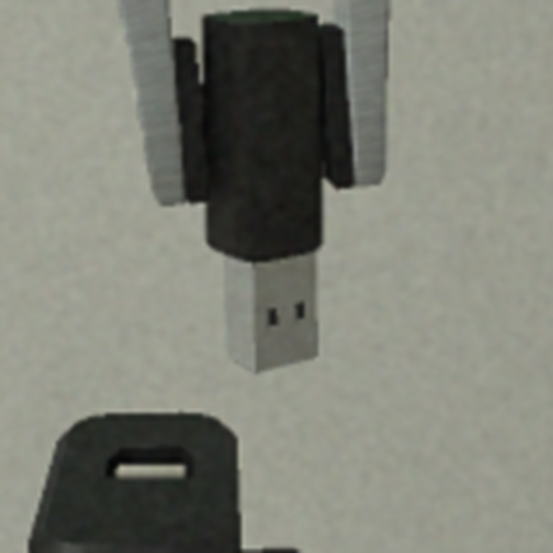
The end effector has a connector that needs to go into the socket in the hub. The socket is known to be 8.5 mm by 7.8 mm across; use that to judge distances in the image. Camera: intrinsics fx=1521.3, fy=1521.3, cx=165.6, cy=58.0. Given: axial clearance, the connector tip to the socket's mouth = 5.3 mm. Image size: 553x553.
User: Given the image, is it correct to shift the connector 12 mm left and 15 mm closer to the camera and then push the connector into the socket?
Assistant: No. Tilt the connector's back end 2 degrees farther from the camera, pivoting on its tip. Turn it 33 degrees clockwise, as seen from its back end. Then make that move, and guide it straight in.
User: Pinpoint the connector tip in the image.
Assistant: (267, 357)
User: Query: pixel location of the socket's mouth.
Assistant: (150, 461)
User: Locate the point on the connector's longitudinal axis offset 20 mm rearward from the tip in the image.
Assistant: (262, 172)
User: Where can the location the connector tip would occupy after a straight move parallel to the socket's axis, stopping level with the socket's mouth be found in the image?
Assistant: (268, 405)
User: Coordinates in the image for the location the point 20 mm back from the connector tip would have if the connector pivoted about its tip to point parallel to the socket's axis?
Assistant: (263, 170)
